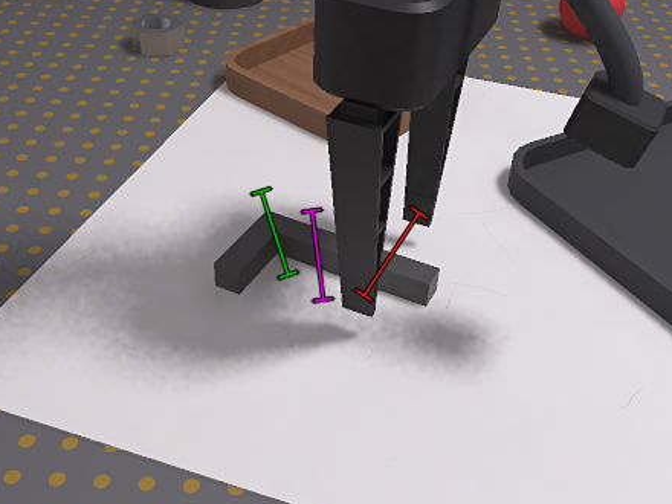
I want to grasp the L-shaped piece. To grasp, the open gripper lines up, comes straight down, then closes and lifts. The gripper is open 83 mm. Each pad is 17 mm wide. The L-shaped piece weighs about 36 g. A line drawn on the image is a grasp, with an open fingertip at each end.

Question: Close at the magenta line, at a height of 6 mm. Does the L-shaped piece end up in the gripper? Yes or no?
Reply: Yes
